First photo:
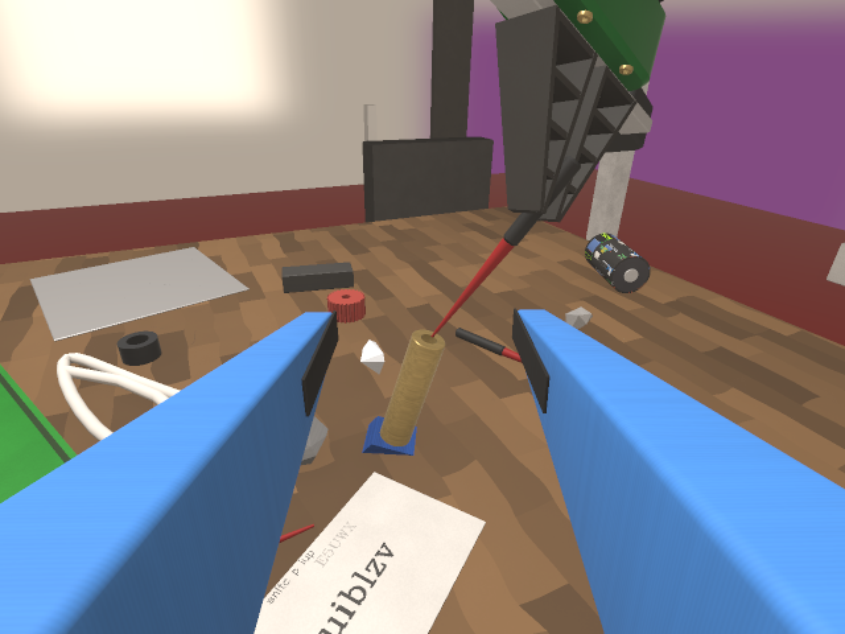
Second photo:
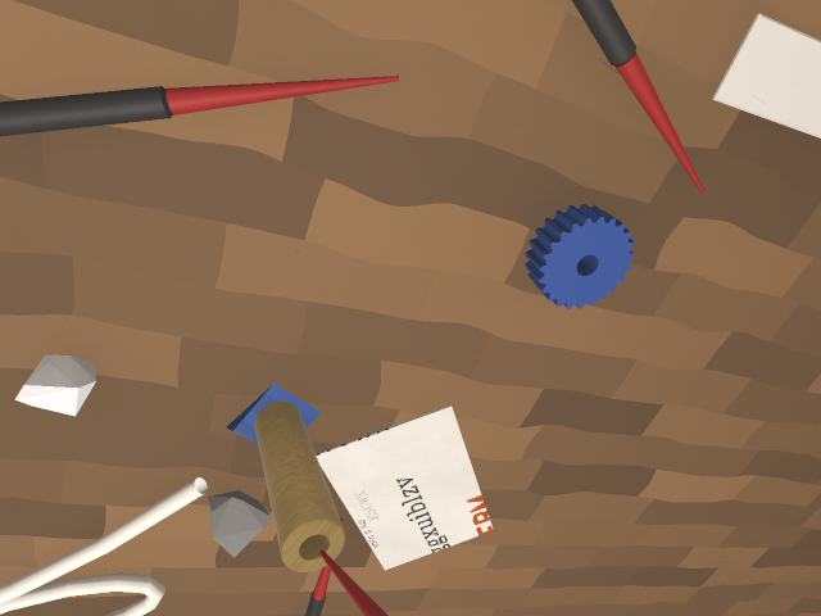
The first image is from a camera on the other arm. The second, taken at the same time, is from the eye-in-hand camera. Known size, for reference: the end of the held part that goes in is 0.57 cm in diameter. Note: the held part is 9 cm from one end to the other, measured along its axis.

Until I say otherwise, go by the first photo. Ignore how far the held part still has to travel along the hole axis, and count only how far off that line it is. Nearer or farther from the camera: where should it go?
farther

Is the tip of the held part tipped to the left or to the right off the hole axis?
Left

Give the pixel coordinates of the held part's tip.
(432,336)

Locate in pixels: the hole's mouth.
(429,338)

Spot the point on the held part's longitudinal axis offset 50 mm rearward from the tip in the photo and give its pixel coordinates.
(504,247)

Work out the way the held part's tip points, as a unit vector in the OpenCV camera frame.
[-0.57, 0.72, 0.39]

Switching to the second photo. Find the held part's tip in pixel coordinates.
(321,552)

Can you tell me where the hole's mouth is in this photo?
(314,547)

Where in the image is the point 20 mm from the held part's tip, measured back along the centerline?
(362,600)

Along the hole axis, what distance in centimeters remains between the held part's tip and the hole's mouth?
0.2 cm

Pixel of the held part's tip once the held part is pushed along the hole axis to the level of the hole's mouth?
(319,546)

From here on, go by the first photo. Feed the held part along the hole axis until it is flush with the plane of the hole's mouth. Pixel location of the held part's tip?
(430,340)

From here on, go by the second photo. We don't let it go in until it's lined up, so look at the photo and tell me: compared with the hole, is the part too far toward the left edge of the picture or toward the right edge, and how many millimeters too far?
Toward the right edge, 1 mm
